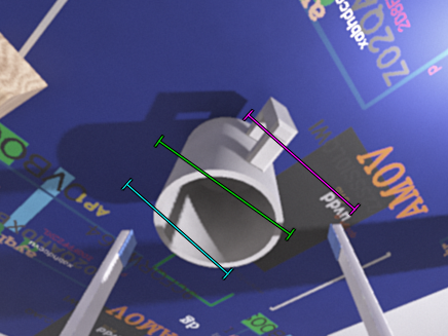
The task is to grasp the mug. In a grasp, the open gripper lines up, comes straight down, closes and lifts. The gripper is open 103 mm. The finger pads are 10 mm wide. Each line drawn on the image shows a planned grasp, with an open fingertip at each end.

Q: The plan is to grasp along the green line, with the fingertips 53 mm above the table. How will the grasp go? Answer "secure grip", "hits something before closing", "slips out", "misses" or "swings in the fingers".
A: secure grip
